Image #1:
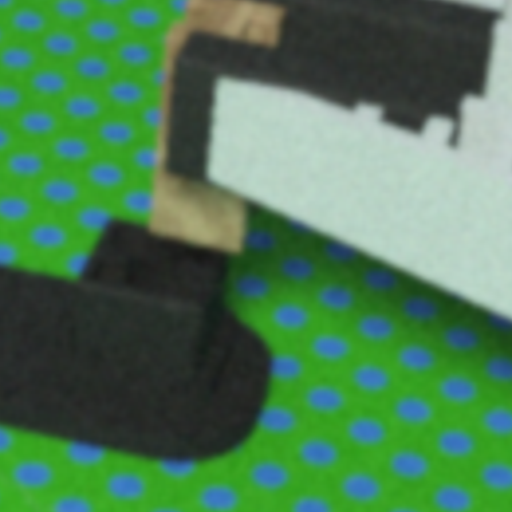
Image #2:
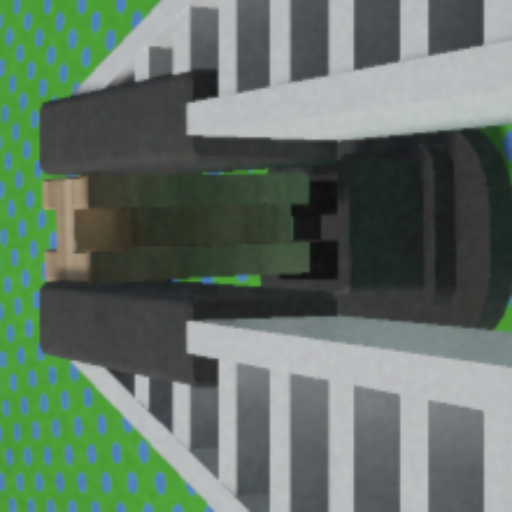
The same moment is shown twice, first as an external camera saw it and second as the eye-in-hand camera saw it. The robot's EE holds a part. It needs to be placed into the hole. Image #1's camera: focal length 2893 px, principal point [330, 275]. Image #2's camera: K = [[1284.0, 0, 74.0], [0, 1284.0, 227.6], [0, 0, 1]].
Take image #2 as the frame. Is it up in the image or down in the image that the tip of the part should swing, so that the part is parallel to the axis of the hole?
Down

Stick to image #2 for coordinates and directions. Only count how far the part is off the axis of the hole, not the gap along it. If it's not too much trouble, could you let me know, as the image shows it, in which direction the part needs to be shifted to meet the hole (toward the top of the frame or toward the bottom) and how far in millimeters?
Toward the bottom of the frame, 1 mm

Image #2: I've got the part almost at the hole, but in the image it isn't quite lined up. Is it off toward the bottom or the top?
top

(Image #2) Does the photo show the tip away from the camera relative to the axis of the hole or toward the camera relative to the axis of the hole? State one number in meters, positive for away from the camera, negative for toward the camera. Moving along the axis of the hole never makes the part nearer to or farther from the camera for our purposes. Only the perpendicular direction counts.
-0.006
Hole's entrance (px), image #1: [154, 261]
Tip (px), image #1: [207, 218]
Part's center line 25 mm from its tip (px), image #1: [224, 46]
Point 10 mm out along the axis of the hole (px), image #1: [160, 194]
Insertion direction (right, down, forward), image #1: [-0.11, 0.82, 0.56]
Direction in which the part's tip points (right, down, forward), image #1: [-0.11, 0.80, 0.59]
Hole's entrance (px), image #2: [306, 228]
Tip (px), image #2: [282, 222]
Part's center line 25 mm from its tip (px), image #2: [92, 228]
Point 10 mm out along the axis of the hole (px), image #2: [238, 228]
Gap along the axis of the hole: 0.008 m
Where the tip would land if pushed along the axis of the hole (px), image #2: [335, 222]
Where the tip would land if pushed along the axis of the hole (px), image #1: [201, 269]

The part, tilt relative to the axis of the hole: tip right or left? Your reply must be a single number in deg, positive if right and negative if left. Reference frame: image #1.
0

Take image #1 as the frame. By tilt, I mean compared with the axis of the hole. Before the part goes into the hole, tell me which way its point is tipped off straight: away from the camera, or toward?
Away

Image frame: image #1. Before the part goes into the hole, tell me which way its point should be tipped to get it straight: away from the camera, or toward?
Toward
